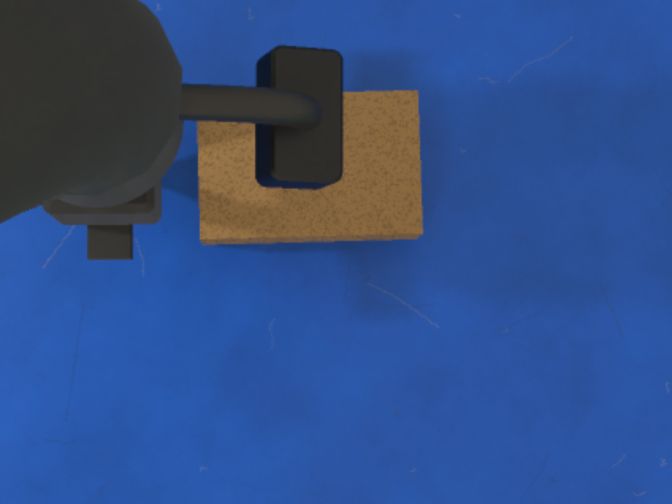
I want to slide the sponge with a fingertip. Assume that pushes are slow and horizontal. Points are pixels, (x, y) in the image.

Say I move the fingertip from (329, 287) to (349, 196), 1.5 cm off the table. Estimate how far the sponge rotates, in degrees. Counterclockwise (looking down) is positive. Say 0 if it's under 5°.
17
